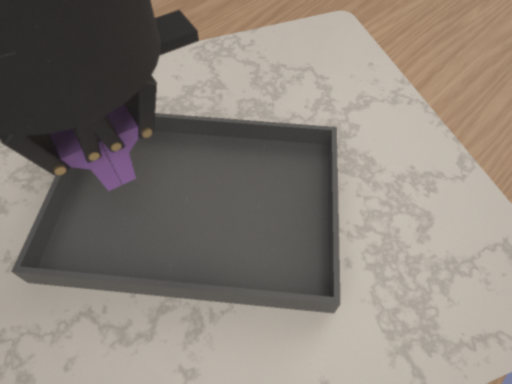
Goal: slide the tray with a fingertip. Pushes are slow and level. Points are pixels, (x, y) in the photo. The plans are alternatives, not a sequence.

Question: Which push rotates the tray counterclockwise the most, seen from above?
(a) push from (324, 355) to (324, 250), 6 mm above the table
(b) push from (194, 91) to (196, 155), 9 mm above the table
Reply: (a)

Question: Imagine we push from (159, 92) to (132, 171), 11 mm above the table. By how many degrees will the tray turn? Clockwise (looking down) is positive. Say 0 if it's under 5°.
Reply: -23

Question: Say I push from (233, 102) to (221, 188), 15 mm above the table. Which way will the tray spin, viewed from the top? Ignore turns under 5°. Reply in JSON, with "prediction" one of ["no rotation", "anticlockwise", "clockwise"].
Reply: {"prediction": "clockwise"}

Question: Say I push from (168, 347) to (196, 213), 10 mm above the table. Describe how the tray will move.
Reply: It slides along with almost no turn.

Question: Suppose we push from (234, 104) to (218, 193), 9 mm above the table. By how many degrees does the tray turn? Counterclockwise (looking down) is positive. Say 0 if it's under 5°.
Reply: -13

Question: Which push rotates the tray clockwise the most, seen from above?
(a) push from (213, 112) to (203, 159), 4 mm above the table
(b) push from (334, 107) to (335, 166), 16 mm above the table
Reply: (b)

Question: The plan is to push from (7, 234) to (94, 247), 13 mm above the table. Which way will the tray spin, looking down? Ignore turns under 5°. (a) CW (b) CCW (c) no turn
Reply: b

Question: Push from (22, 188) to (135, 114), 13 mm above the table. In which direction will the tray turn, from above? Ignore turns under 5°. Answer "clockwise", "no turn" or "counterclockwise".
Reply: clockwise

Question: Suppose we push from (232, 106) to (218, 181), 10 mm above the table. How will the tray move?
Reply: It slides, and turns clockwise by about 10° (seen from above).

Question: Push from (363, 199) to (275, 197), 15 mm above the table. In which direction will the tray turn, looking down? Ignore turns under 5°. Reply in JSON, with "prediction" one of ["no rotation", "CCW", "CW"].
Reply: {"prediction": "no rotation"}
